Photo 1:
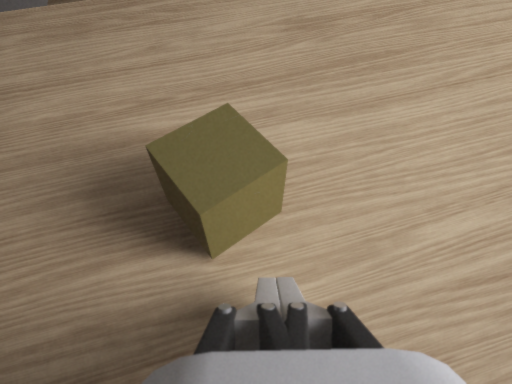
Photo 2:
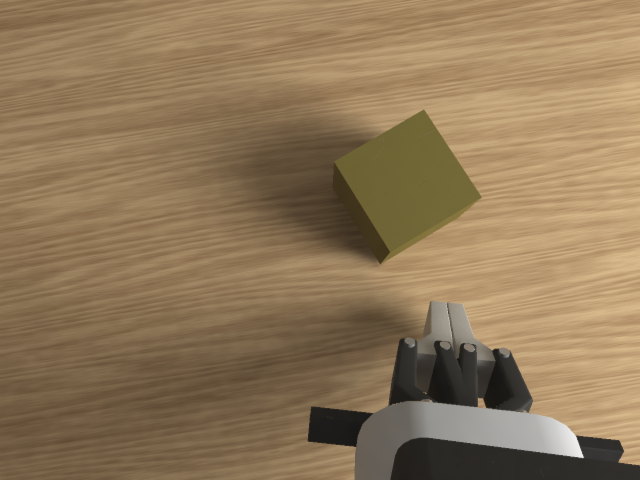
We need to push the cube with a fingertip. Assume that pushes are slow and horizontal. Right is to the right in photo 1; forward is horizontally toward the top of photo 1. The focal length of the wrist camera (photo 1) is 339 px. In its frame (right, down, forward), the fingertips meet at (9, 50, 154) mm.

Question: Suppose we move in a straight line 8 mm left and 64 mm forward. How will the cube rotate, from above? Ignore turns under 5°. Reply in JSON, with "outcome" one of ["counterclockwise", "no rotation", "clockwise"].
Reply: {"outcome": "counterclockwise"}
